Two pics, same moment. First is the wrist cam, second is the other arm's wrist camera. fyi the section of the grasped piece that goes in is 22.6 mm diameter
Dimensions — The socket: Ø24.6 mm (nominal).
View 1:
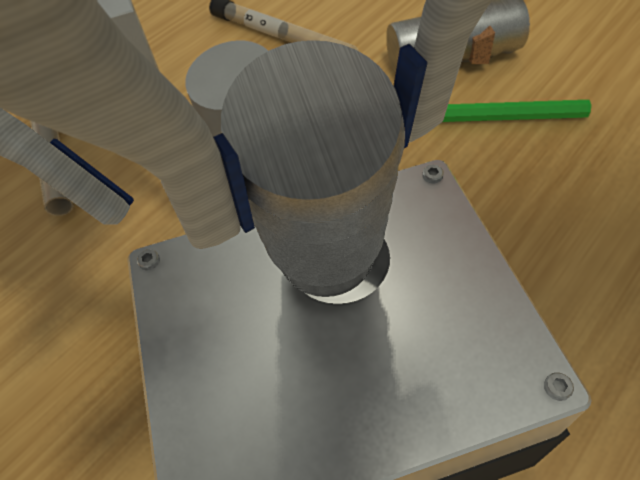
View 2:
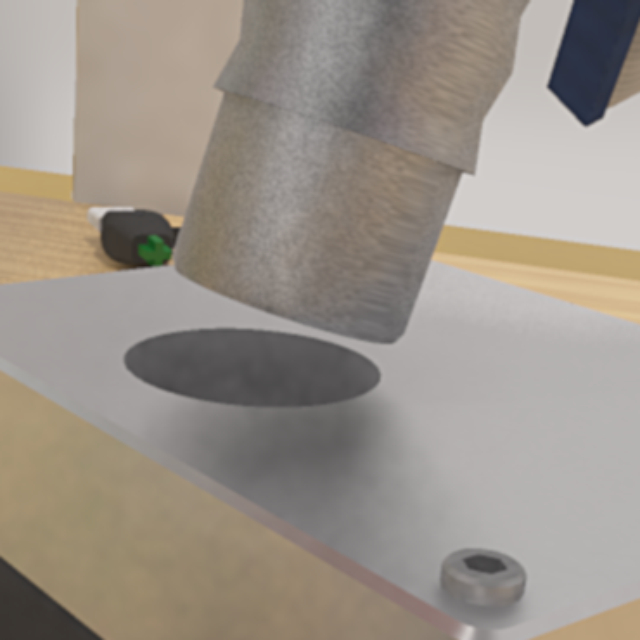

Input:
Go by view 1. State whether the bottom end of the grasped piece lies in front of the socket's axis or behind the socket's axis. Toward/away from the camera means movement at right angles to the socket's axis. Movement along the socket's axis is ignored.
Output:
in front
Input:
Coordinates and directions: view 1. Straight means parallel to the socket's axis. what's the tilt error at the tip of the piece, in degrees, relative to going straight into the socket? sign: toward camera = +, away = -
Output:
-16.5°
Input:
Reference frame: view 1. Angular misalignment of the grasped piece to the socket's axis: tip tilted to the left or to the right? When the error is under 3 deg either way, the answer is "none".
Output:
none
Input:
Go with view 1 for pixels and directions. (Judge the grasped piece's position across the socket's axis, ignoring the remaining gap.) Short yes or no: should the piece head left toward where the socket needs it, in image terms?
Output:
No
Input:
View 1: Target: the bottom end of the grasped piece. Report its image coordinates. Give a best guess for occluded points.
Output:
[326, 249]
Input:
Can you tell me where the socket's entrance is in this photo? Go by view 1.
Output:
[338, 257]
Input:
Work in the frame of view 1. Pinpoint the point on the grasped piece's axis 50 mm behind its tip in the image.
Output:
[313, 146]
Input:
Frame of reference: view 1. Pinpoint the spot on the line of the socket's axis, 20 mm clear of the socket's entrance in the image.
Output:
[333, 207]
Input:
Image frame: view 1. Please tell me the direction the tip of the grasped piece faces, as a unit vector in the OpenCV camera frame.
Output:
[0.05, 0.31, 0.95]
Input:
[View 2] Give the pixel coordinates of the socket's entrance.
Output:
[252, 364]
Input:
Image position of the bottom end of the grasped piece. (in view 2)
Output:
[284, 304]
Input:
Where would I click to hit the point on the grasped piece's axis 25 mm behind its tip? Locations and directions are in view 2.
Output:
[375, 36]
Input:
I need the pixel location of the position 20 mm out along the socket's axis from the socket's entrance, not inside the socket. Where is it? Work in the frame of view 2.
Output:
[267, 153]
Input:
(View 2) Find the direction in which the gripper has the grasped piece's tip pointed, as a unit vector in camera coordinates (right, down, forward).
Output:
[-0.31, 0.93, 0.21]
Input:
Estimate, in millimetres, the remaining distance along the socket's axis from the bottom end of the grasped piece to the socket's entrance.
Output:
7 mm
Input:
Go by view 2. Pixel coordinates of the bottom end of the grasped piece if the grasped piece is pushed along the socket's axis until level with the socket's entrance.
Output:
[279, 372]
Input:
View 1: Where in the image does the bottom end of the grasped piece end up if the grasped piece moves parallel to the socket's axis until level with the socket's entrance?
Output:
[328, 264]
